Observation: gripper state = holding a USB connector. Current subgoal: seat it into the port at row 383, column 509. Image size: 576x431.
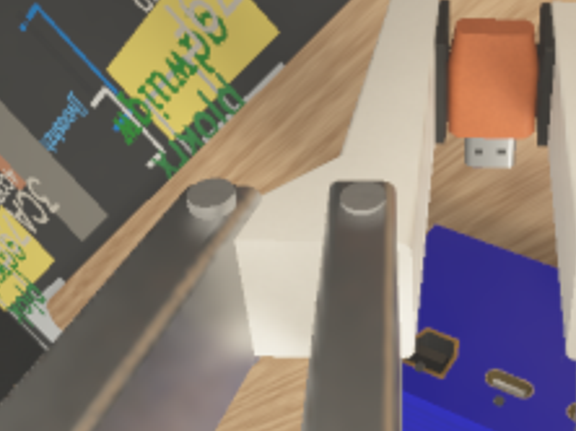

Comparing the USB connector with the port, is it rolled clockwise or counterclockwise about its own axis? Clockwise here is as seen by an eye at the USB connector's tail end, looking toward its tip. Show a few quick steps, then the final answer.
Across its tip, its midline runs from (464, 162) to (514, 164)
Matched to the port, that would run from (467, 156) to (512, 170)
So it's rolled about 26° counterclockwise
So: Counterclockwise

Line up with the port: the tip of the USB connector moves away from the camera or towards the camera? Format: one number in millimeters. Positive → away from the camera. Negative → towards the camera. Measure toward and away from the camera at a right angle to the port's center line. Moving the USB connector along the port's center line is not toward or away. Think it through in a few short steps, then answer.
Tip at (489, 163), port at (509, 383)
Gap along the axis ≈ 48.4 mm
Pushed straight in, it lands at (481, 360)
Its miss has a component of 22.2 px away from the camera
Scale that way ≈ 4.29 px/mm
Offset = 22.2 / 4.29 = 5.2 mm
So: -5.2

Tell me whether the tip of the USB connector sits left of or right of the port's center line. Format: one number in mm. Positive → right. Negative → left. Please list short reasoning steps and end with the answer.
Tip at (489, 163), port at (509, 383)
Gap along the axis ≈ 48.4 mm
Pushed straight in, it lands at (481, 360)
Its miss has a component of 28.8 px left
Scale that way ≈ 5.22 px/mm
Offset = 28.8 / 5.22 = 5.5 mm
So: -5.5

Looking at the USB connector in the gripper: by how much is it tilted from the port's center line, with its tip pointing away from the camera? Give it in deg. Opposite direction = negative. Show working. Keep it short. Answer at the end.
If it were straight, the USB connector would be seen about 52° from end-on
It's seen about 52° from end-on
Its tail end leans 52 - 52 = 0°
So: 0
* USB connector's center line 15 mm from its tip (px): (492, 86)
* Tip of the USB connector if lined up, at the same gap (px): (522, 185)
